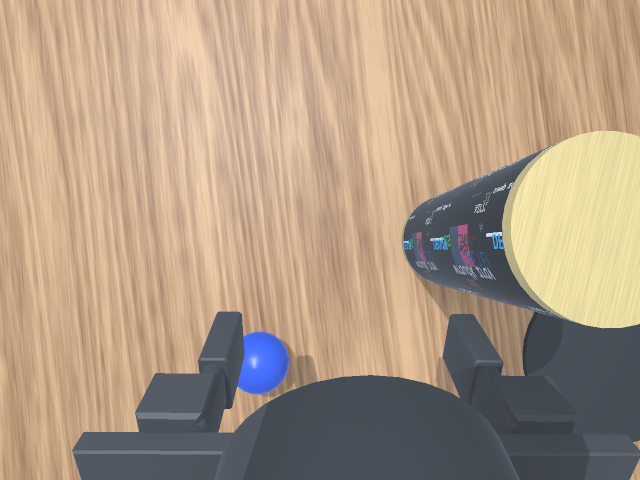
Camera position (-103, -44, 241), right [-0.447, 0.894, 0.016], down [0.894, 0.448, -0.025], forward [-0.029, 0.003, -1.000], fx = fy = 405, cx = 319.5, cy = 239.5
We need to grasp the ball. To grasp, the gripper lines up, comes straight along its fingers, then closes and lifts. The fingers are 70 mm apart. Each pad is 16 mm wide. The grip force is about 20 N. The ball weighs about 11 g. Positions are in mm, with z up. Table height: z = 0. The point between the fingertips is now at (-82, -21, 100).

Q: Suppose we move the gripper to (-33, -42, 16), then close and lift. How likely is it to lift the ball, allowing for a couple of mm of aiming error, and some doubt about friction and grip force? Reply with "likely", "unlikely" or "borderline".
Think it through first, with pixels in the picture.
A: Open fingertips: (194, 364) and (322, 365)
Their height above the table: 16 mm
Way in: clear.
The fingers overlap it by 16 mm from their tips.
Width at the pads: 32 mm
Once gripped, the pads press on it head-on.
Weight: about 11 g
Center of mass: (258, 362)
The pads can hold that.
Answer: likely

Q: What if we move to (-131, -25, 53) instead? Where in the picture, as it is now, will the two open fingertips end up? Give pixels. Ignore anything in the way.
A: (300, 214) and (450, 216)

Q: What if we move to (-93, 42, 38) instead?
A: (389, 344) and (527, 345)

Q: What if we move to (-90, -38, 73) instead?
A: (226, 283) and (395, 285)

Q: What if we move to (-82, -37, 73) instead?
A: (219, 303) and (389, 304)

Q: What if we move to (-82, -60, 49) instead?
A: (188, 275) and (337, 276)

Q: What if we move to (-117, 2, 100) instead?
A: (349, 274) and (548, 276)

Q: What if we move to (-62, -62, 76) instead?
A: (141, 320) and (314, 322)

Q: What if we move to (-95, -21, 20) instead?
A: (280, 281) and (408, 282)
